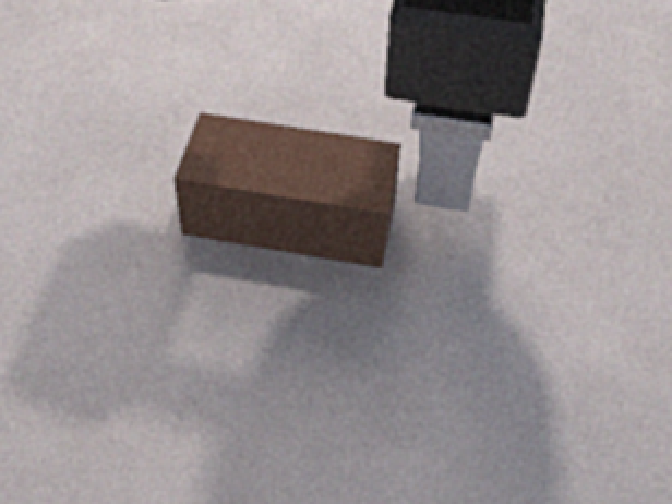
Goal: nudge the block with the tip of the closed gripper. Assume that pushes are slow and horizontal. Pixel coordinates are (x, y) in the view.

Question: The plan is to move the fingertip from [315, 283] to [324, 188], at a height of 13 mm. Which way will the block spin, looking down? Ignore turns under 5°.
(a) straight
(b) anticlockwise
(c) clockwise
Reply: b
